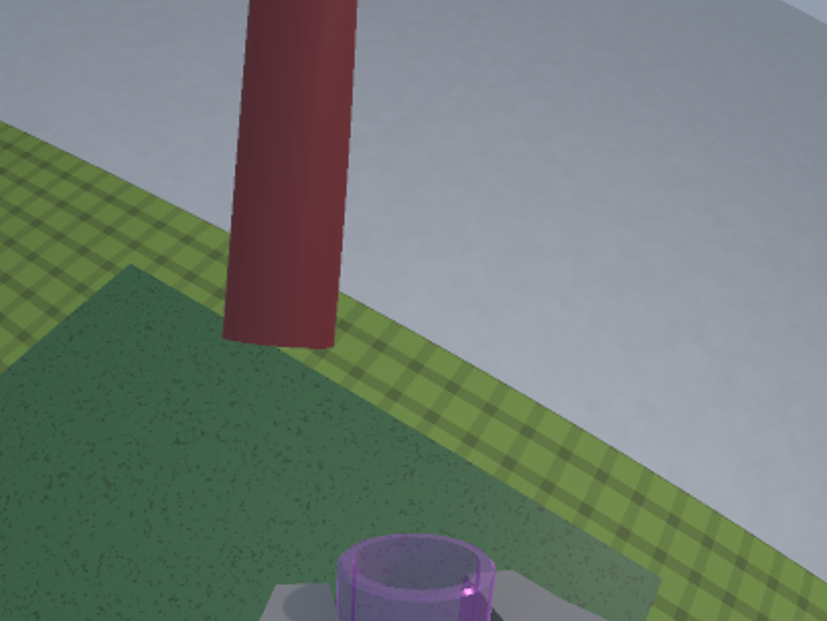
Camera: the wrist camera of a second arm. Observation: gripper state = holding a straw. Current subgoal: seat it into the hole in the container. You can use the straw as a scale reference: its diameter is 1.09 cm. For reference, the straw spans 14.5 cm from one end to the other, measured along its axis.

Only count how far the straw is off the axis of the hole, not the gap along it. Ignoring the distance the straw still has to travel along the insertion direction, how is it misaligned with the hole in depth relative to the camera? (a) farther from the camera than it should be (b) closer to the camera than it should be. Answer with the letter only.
a

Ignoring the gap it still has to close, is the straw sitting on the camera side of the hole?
No

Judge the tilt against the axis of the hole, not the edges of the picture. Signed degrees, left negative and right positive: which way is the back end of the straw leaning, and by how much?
+5°

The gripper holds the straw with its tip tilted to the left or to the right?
The tip is tilted to the left.

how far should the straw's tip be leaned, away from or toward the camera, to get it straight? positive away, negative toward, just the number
+3°

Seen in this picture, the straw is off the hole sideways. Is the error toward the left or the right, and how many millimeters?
Toward the left, 13.7 mm

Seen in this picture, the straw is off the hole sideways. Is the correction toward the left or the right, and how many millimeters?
Toward the right, 13.7 mm
